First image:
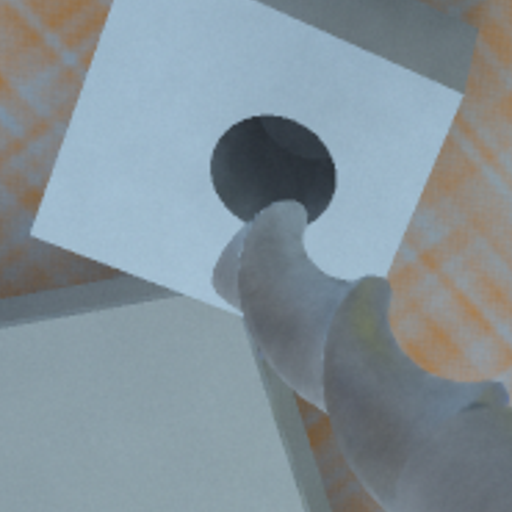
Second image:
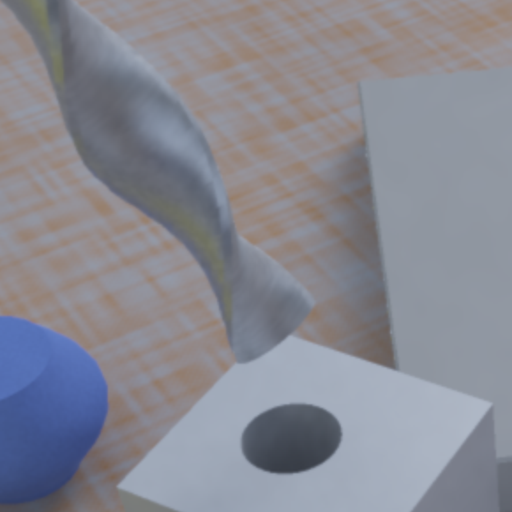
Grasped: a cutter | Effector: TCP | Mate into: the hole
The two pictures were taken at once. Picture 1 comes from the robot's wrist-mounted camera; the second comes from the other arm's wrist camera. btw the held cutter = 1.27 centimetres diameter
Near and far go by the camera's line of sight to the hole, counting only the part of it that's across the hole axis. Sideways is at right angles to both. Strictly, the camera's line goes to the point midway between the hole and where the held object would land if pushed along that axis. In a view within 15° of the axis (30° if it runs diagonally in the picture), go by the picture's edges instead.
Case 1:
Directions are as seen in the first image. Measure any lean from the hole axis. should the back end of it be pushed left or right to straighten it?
left

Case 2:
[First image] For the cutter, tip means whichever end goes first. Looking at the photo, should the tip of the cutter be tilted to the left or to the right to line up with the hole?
To the right.

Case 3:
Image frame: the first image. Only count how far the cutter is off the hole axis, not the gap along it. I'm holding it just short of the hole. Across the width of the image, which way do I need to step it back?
To the left.

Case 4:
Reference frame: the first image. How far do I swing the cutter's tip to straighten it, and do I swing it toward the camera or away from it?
13°, toward the camera

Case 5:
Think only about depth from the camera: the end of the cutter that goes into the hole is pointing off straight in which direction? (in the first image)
Away from the camera

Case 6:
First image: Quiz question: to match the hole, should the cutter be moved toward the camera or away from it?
Toward it

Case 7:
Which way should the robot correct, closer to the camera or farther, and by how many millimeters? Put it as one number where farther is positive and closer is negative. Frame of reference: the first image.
-3 mm

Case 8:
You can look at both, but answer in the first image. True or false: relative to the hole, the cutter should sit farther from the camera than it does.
False
